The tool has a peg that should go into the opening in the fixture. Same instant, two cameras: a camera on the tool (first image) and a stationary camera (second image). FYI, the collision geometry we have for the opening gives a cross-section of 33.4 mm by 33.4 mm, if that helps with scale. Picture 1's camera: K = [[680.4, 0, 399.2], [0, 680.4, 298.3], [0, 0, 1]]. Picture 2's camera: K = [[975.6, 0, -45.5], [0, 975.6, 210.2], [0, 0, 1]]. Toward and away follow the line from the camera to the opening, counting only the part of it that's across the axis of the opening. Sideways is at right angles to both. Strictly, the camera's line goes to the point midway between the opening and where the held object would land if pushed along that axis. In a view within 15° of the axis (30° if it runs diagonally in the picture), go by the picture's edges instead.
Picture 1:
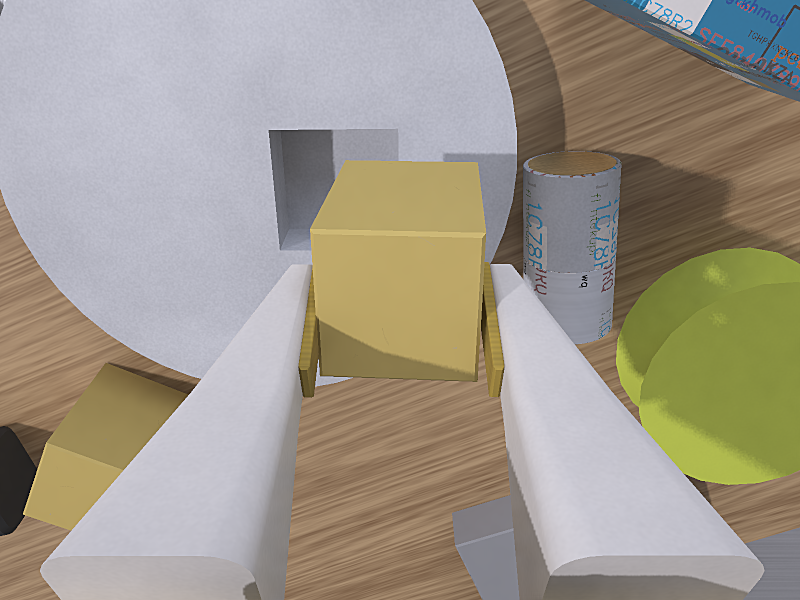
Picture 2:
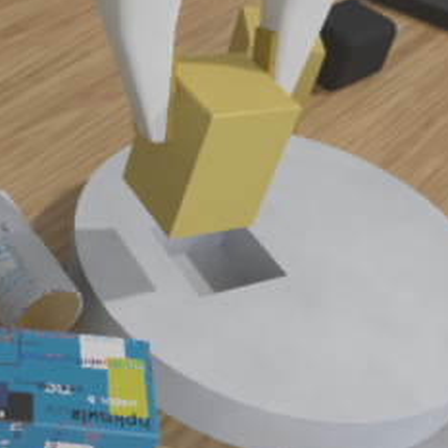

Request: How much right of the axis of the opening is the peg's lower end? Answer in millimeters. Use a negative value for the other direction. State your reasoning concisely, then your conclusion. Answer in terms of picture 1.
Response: Leading end at (411, 222), opening at (336, 192)
Gap along the axis ≈ 26.8 mm
Pushed straight in, it lands at (409, 188)
Its miss has a component of 72.2 px right
Scale that way ≈ 3.74 px/mm
Offset = 72.2 / 3.74 = 19.3 mm
Answer: 19.3
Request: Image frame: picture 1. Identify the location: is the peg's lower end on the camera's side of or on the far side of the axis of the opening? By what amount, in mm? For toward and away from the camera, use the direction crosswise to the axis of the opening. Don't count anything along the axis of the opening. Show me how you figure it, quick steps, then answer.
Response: Picture 1: leading end at (411, 222), opening at (336, 192)
Picture 2: leading end at (185, 202), opening at (216, 251)
Let g be the gap along the axis, d the offset away from picture 1's camera, and s the offset to the right in picture 1
s ≈ 19.3 mm
In picture 1 it looks 1.7 mm out along the axis: 0.31 g + 0.94 d - 0.16 s = 1.7
In picture 2 it looks 11.0 mm out along the axis: 0.76 g + 0.53 d - 0.38 s = 11.0
Solving: g = 26.7 mm, d = -3.7 mm
Answer: 3.7 mm to the camera's side
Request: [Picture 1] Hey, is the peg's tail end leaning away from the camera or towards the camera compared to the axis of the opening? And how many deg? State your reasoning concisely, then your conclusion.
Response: Leading end at (411, 222)
30 mm back along its center line: (402, 277)
If it were straight, that would be at (413, 275)
The difference has a component of 3.4 px away from the camera
At about 4.75 px/mm, that's 3.4 / 4.75 = 0.7 mm
Its tail end leans asin(0.7 / 30) = 1° that way, so its leading end points towards the camera
Answer: 1° away
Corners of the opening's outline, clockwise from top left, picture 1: (268, 130), (398, 128), (399, 249), (279, 250)
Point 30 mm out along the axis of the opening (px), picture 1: (325, 231)
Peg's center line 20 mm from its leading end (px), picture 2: (204, 150)
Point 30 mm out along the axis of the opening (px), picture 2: (240, 182)
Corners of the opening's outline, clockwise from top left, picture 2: (148, 227), (232, 209), (287, 275), (199, 297)
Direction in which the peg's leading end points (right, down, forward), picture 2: [-0.13, 0.76, 0.63]
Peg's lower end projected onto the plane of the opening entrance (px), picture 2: (166, 264)
